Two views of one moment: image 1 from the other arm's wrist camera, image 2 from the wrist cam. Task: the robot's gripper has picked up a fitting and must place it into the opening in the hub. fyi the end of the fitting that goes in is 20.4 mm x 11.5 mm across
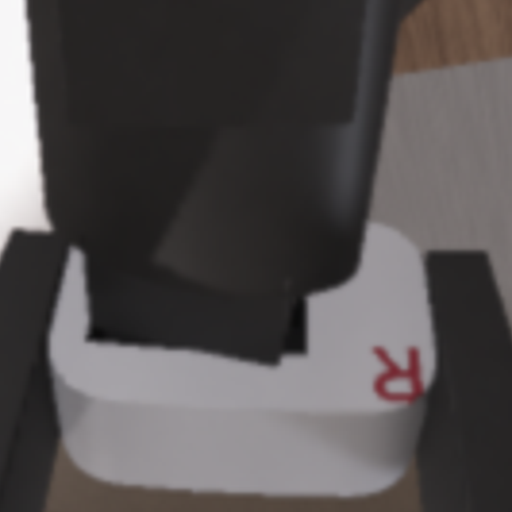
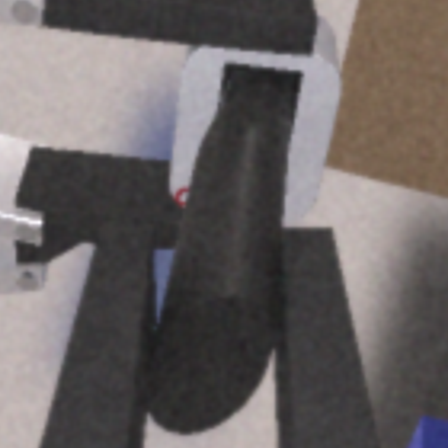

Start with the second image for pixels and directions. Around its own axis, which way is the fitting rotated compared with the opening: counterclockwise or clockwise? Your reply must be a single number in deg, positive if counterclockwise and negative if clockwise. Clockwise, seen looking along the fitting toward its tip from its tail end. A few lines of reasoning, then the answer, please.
Across its tip, its midline runs from [217, 110] to [273, 128]
Matched to the opening, that would run from [216, 114] to [275, 123]
So it's rolled about 11° clockwise
Answer: -11
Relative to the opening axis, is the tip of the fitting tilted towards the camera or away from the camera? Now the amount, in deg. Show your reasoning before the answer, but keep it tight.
If it were straight, the fitting would be seen about 35° from end-on
It's seen about 35° from end-on
Its tail end leans 35 - 35 = 0°
Answer: 0°
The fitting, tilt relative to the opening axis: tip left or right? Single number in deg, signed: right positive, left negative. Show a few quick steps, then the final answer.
Tip at [245, 119]
50 mm back along its center line: [213, 325]
If it were straight, that would be at [231, 325]
The difference has a component of 18.3 px left
At about 7.45 px/mm, that's 18.3 / 7.45 = 2.5 mm
Its tail end leans asin(2.5 / 50) = 3° that way, so its tip points right
Answer: 3
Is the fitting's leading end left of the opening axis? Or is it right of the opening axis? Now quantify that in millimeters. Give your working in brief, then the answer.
Tip at [245, 119], opening at [255, 119]
Gap along the axis ≈ 0.6 mm
Pushed straight in, it lands at [245, 117]
Its miss has a component of 9.8 px left
Scale that way ≈ 5.46 px/mm
Offset = 9.8 / 5.46 = 1.8 mm
Answer: 1.8 mm left
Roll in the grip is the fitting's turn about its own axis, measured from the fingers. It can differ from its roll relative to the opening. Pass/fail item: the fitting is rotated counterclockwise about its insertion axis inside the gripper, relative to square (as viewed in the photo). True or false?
False
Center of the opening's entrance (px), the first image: [200, 301]
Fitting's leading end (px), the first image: [196, 310]
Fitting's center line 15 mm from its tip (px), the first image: [198, 217]
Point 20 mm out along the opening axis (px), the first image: [201, 166]
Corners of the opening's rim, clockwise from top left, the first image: [103, 248], [306, 261], [307, 357], [84, 342]
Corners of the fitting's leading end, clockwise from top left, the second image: [233, 68], [291, 86], [257, 166], [202, 149]
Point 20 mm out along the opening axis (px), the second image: [252, 188]
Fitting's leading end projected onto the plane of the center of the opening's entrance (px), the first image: [196, 313]
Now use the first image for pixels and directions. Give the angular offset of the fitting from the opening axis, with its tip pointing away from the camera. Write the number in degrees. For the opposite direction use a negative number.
3
